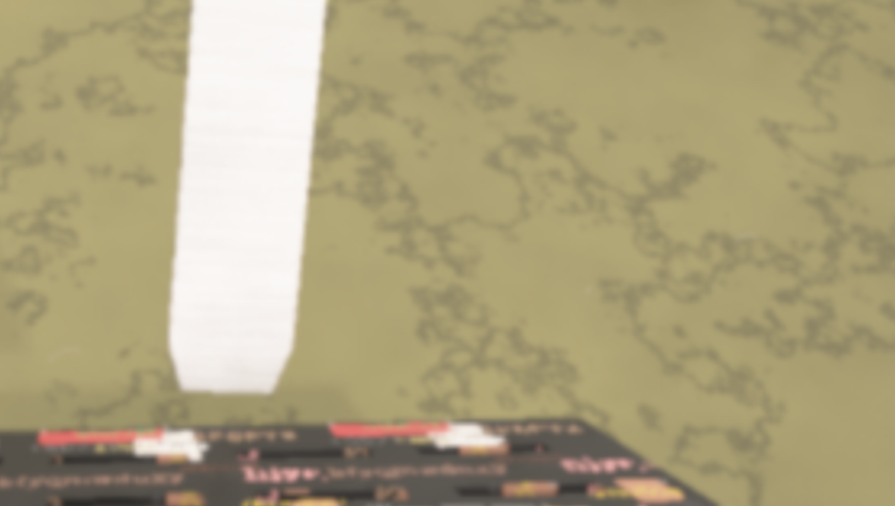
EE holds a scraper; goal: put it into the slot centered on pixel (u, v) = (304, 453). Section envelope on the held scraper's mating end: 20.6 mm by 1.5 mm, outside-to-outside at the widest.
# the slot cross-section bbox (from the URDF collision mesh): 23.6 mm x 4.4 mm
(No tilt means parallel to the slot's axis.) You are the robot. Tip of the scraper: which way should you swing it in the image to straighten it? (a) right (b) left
a

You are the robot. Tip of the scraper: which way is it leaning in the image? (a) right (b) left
b

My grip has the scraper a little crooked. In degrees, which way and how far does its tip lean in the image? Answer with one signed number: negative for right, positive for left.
4°

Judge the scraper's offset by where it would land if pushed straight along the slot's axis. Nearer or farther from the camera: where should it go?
farther

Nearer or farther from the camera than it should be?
nearer

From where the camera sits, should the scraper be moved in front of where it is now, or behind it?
behind

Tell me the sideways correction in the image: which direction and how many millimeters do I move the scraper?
Right, 13 mm

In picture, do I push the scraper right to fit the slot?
Yes

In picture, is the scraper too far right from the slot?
No

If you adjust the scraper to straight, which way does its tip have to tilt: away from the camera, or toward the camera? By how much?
Away from the camera, 3 degrees

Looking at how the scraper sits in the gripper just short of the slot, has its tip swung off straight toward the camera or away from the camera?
Its tip has swung 3° toward the camera.

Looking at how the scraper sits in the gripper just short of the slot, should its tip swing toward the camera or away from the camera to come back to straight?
Its tip should swing 3° away from the camera.
